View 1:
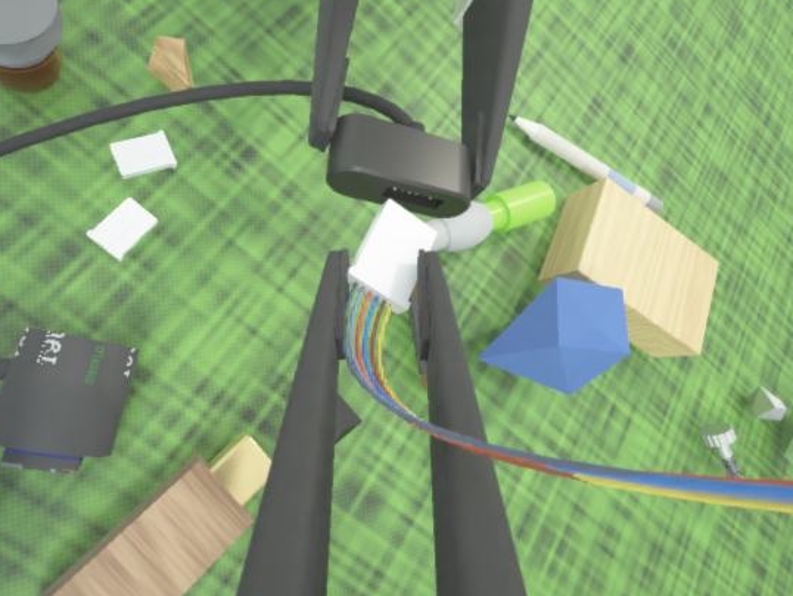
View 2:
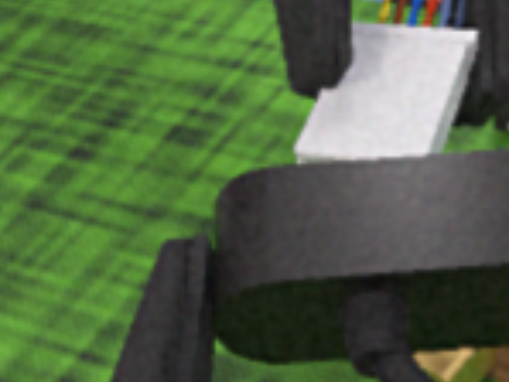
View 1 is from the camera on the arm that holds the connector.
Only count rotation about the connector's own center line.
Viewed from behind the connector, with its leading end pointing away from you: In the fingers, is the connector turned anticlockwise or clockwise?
Clockwise

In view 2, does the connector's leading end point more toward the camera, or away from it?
Toward

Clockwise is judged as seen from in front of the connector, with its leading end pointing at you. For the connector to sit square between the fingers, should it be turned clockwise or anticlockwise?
Clockwise

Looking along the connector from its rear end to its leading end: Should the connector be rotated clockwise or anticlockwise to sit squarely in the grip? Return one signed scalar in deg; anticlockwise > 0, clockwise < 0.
29
